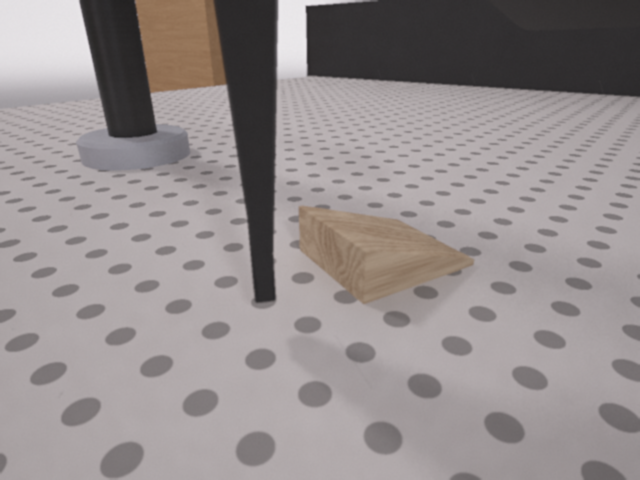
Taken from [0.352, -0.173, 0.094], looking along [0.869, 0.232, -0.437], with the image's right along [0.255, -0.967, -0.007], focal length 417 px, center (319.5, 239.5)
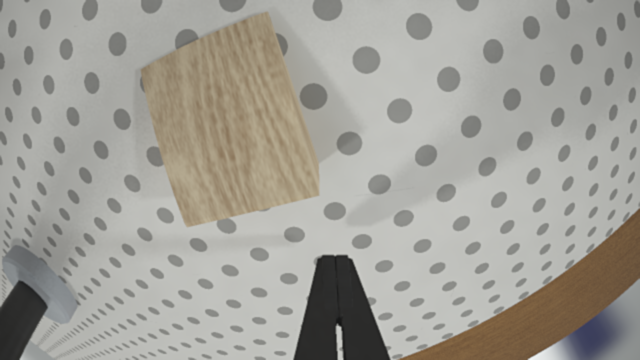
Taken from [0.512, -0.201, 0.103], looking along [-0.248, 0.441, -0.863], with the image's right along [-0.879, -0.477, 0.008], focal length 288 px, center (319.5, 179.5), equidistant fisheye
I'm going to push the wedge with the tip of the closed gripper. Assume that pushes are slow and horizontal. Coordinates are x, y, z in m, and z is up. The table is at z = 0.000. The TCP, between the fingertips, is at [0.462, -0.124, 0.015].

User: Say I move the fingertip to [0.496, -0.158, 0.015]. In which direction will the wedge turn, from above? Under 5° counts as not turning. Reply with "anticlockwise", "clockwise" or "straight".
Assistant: anticlockwise
